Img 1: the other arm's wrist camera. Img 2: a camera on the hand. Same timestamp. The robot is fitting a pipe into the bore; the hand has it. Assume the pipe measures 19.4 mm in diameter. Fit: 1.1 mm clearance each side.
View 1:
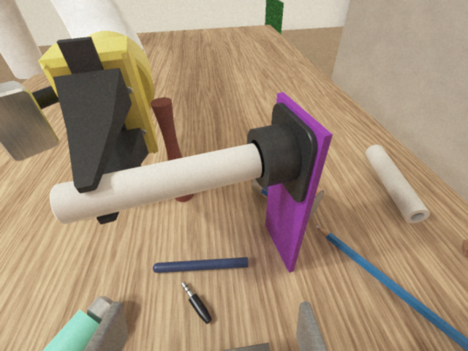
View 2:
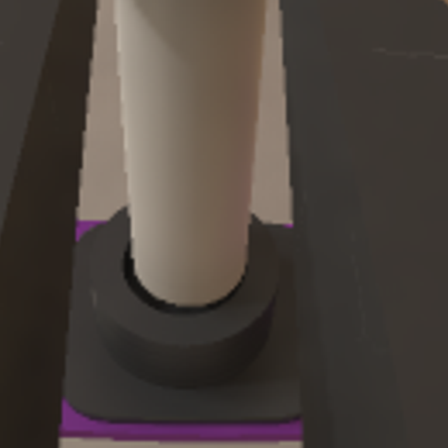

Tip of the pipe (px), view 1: [254, 160]
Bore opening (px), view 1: [257, 158]
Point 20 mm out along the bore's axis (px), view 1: [222, 166]
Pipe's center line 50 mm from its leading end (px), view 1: [164, 181]
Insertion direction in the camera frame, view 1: [0.95, -0.23, 0.21]
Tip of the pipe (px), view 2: [189, 258]
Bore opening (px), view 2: [184, 263]
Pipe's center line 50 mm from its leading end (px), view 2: [190, 61]
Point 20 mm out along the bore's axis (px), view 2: [184, 198]
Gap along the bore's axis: 1 mm
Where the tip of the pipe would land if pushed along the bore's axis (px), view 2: [189, 262]
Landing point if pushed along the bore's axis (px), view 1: [257, 160]
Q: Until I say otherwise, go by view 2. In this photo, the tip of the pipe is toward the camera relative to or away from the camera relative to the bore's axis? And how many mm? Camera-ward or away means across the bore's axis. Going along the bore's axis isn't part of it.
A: 0 mm
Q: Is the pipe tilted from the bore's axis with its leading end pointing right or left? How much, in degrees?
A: 0 degrees
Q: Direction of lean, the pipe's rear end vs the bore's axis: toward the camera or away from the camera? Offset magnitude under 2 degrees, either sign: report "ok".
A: ok
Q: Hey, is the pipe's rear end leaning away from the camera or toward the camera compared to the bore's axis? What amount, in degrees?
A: 0 degrees
